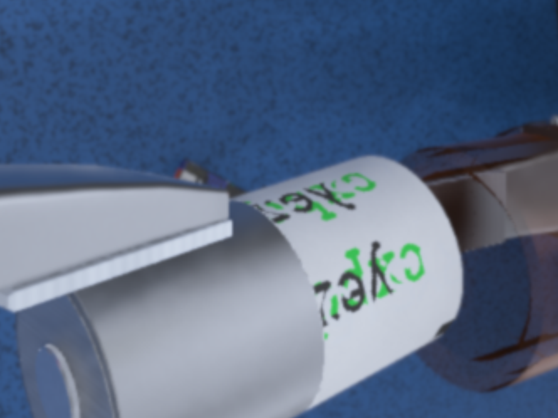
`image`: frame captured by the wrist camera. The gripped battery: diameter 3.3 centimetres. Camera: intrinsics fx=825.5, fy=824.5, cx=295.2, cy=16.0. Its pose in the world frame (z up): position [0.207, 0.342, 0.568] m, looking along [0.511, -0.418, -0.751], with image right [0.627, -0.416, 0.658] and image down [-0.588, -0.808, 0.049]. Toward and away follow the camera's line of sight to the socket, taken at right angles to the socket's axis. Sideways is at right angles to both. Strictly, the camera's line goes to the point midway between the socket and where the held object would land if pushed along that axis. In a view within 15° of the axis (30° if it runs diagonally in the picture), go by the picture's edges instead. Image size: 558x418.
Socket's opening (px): (449, 266)
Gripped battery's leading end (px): (389, 247)
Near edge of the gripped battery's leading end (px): (454, 229)
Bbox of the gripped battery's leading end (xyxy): [327, 155, 464, 341]
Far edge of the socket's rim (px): (394, 278)
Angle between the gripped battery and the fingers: 13°
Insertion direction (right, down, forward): [0.84, -0.02, 0.55]
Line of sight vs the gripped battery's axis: 49°
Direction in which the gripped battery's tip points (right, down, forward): [0.77, -0.12, 0.63]
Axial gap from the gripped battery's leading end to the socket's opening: 10 mm
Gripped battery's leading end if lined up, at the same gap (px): (404, 277)
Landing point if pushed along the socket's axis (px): (434, 237)
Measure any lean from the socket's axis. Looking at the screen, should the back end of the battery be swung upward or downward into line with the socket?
upward
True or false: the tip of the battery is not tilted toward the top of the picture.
False
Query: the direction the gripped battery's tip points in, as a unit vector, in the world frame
[0.87, -0.48, 0.03]
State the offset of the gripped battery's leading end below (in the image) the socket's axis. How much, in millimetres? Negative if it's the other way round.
-5
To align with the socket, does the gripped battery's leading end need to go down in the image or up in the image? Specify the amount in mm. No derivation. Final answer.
5 mm down
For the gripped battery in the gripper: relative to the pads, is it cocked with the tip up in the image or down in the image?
Up
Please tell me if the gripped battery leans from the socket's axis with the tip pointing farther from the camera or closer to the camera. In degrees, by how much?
4° farther
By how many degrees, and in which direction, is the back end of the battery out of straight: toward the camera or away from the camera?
4°, toward the camera
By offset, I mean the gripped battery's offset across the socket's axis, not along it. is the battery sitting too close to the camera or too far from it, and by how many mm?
too far from the camera, 2 mm
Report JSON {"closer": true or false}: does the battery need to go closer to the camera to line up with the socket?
{"closer": true}
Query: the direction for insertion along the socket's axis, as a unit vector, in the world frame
[0.82, -0.56, 0.14]
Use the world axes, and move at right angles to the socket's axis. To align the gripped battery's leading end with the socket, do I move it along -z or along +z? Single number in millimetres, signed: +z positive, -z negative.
4
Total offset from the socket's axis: 6 mm
